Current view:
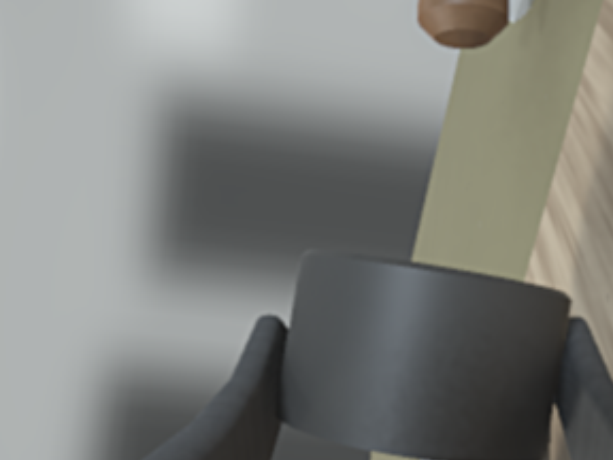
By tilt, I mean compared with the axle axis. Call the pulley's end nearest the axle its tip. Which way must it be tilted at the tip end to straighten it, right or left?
left
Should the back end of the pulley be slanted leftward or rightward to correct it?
It should be slanted rightward.
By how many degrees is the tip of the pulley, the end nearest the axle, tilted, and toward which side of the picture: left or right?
8° to the right
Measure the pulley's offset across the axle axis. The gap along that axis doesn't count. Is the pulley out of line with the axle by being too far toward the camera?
No
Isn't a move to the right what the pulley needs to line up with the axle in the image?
Yes
